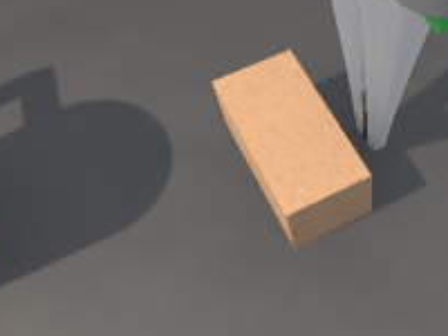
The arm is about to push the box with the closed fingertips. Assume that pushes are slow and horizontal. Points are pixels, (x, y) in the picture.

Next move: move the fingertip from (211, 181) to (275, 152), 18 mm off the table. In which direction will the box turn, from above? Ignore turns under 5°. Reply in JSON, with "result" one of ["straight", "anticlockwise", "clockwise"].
{"result": "straight"}

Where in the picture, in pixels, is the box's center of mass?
(292, 146)

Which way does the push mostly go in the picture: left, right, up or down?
right
